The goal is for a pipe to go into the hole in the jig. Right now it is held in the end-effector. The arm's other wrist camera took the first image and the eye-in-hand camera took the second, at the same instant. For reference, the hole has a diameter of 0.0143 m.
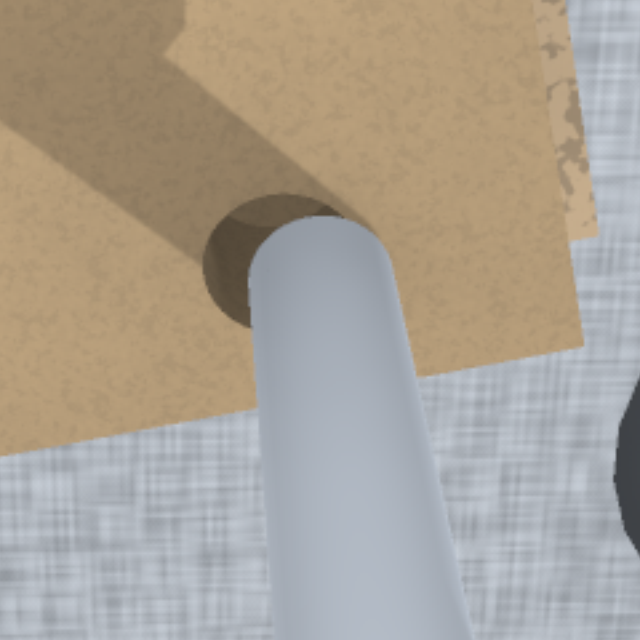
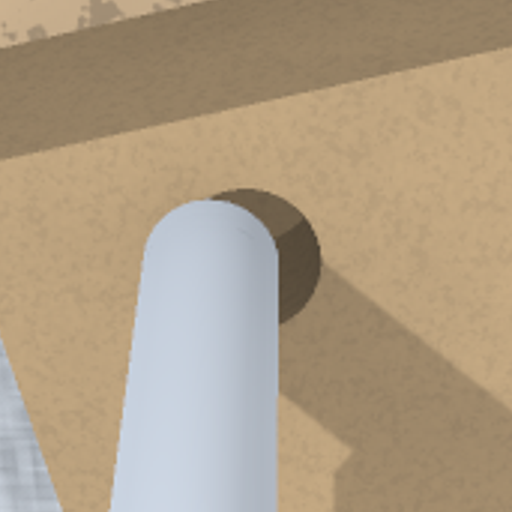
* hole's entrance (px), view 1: (282, 265)
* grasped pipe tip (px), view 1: (320, 280)
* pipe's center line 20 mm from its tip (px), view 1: (339, 410)
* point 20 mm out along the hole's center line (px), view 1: (296, 391)
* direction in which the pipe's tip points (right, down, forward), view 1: [-0.03, -0.37, 0.93]
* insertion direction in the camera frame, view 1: [-0.03, -0.37, 0.93]
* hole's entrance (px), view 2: (246, 262)
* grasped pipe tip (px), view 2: (211, 266)
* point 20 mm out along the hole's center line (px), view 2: (242, 364)
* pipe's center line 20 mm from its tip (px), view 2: (203, 369)
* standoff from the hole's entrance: 1.8 mm
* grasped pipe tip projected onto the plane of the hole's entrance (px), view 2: (211, 257)
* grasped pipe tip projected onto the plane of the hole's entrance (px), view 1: (319, 269)

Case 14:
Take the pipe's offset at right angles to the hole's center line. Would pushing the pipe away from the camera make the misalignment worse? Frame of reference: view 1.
Yes

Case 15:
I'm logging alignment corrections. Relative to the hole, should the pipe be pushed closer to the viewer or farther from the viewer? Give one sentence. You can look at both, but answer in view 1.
It should be pushed closer to the viewer.

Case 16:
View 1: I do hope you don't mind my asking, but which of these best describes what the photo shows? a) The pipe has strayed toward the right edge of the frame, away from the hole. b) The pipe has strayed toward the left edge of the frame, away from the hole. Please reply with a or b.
a

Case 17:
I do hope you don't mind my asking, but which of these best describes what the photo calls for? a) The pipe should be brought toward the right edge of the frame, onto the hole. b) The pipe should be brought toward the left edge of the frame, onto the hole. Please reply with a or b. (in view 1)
b
